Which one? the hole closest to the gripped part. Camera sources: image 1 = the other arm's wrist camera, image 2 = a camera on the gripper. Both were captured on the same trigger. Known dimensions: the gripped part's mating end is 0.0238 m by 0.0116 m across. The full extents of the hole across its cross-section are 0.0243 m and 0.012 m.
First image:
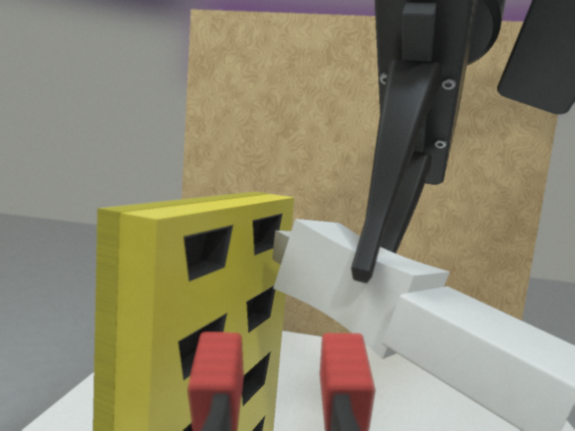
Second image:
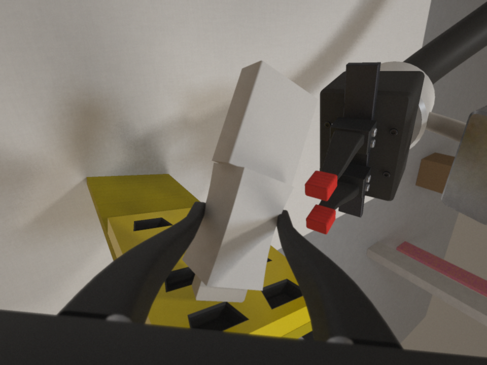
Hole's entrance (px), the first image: (267,233)
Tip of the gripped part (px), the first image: (291,244)
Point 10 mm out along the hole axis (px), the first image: (290,237)
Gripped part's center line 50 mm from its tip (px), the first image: (405,305)
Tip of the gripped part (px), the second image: (214,294)
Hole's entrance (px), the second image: (215,318)
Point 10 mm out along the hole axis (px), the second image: (217,299)
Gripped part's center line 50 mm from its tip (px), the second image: (249,183)
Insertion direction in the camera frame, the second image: [-0.15, 0.95, 0.28]
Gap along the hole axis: 10.3 mm
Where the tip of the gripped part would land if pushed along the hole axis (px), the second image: (211,314)
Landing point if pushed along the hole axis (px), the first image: (266,240)

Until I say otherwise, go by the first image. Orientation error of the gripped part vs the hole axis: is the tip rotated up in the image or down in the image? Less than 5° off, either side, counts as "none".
Up

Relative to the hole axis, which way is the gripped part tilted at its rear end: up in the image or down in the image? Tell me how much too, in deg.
Down, 14°

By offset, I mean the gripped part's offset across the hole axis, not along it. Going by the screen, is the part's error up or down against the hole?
The error is down on the screen.

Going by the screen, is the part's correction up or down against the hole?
The correction is up on the screen.

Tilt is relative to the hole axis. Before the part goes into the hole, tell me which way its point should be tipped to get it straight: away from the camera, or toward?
Toward

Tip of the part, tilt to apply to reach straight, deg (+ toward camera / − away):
17°

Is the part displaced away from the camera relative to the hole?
Yes

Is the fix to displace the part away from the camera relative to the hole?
No

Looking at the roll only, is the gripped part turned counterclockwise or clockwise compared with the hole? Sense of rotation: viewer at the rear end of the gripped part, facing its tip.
Clockwise

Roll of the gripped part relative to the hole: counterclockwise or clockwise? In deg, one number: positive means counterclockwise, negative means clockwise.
-5
